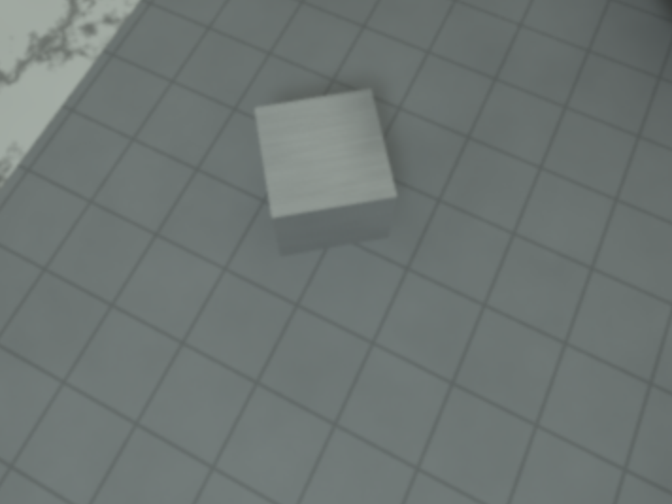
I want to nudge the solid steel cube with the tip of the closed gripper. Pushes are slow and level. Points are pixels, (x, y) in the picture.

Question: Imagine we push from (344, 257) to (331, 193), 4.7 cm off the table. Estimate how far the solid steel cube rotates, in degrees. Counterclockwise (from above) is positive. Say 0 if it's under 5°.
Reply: 0
